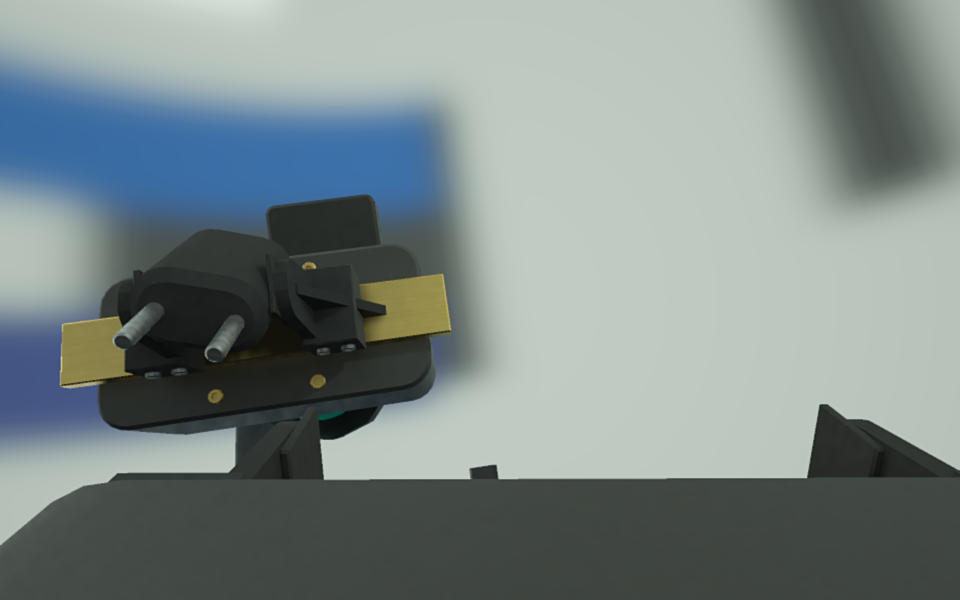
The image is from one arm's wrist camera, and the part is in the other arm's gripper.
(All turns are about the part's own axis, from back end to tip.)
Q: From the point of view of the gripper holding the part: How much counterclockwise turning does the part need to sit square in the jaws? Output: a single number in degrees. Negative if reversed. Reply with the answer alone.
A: -19
